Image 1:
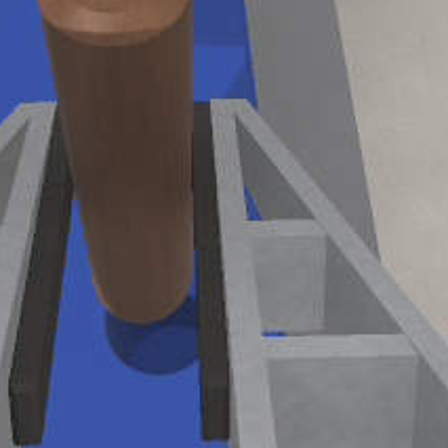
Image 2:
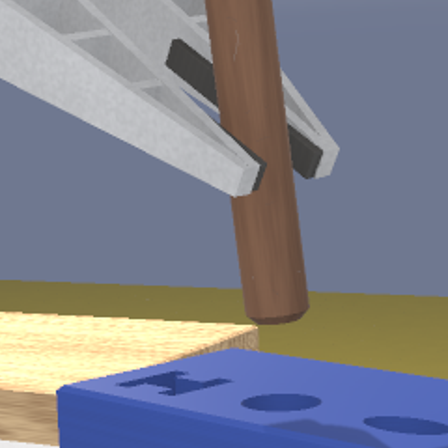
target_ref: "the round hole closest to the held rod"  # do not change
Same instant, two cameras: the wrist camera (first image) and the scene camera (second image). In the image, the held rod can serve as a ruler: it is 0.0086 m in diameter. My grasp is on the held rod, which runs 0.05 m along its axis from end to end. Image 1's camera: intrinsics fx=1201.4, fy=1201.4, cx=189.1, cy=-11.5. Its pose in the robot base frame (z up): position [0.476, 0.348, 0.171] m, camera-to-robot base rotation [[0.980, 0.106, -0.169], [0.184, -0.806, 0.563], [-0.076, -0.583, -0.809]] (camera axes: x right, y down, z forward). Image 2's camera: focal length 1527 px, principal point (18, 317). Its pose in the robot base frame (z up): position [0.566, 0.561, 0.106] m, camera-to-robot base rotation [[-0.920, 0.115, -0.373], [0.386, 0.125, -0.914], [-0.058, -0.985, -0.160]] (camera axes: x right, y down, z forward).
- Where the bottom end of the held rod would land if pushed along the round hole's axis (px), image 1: (155, 324)
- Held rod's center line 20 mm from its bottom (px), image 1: (133, 188)
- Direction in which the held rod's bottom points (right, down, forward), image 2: [0.15, 0.98, 0.16]
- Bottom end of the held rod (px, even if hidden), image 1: (142, 279)
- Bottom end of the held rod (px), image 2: (278, 320)
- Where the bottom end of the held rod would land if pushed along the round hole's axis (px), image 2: (281, 401)
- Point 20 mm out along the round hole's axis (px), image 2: (276, 256)
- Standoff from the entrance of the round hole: 1.12 cm

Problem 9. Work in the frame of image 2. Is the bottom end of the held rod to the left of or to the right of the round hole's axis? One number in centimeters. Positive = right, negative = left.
0.00
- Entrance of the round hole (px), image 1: (160, 318)

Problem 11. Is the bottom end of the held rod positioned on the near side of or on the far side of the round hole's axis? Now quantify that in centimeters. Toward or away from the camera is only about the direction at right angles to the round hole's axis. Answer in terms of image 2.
Far side, 0.08 cm
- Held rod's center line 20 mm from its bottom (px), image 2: (259, 173)
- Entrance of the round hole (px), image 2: (281, 402)

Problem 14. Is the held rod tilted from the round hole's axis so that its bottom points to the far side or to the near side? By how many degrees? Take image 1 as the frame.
Far side, 4°
